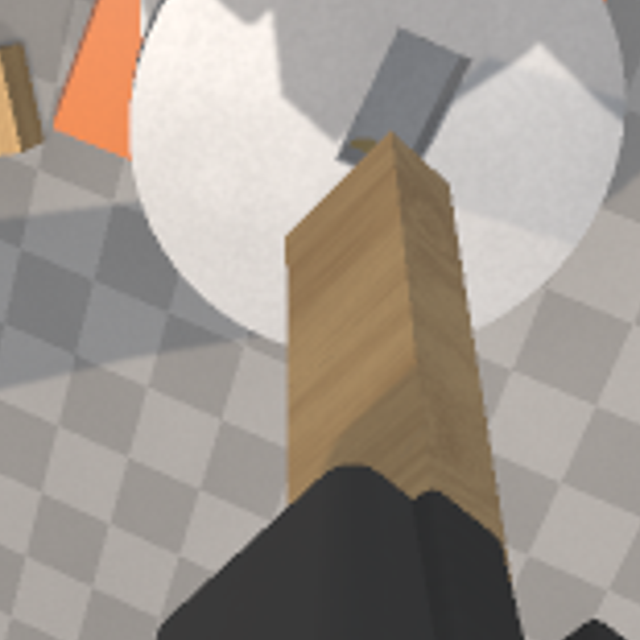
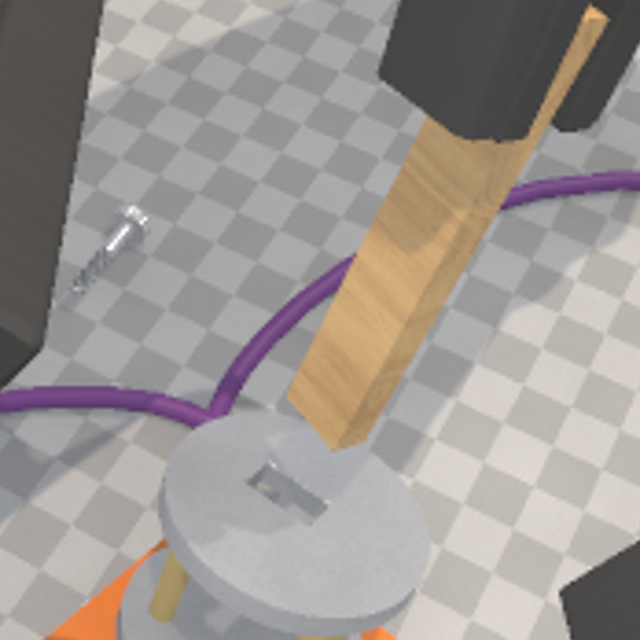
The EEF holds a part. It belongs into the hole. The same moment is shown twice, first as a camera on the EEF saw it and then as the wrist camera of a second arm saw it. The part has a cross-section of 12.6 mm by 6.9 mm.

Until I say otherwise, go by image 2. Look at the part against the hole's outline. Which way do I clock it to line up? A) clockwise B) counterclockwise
B
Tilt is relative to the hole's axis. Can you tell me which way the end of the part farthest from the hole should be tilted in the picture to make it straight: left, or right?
Left
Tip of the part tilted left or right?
Left
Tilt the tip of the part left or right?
Right
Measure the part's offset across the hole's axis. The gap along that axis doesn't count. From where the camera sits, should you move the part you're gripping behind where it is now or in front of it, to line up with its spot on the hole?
Behind
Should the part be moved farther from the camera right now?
Yes
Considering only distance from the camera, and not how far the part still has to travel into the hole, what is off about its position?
It is too close to the camera
